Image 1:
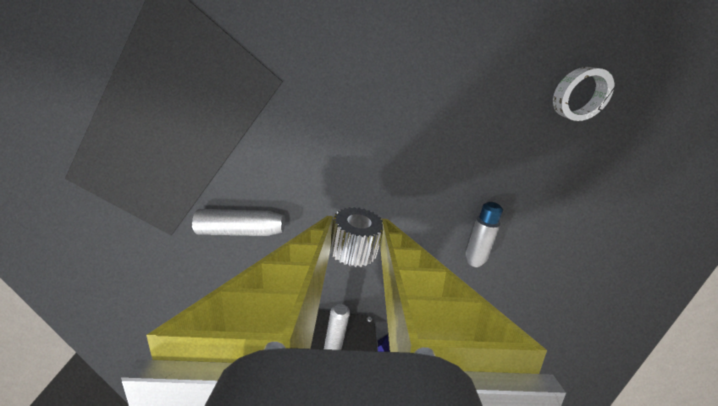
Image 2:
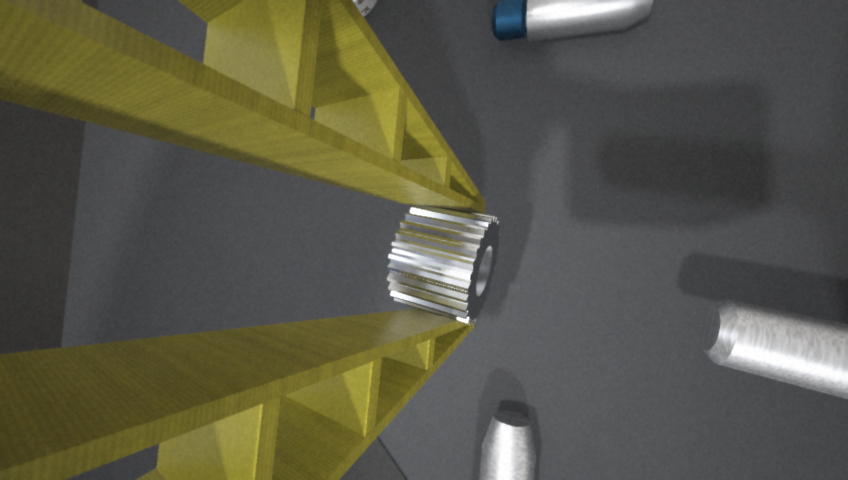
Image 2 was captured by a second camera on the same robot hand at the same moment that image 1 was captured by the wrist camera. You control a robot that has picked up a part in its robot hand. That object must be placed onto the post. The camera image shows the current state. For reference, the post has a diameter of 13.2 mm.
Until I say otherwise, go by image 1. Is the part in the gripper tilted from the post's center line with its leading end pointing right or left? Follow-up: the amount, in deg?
left, 1°
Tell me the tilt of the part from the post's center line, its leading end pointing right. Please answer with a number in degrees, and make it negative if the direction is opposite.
-1
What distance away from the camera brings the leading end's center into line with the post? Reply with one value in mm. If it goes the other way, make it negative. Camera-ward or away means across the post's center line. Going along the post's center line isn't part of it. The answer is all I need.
-5.7
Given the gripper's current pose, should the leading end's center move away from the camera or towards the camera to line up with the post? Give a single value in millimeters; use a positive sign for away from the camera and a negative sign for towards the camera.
-5.7
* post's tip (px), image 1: (340, 309)
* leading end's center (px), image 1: (353, 249)
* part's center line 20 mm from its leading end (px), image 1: (358, 223)
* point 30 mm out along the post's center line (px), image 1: (347, 278)
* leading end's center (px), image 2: (484, 271)
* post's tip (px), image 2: (709, 328)
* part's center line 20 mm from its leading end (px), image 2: (419, 254)
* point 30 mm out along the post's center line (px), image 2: (556, 291)
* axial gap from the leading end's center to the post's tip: 49.0 mm
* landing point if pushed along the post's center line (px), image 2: (699, 321)
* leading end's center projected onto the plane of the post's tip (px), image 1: (342, 303)
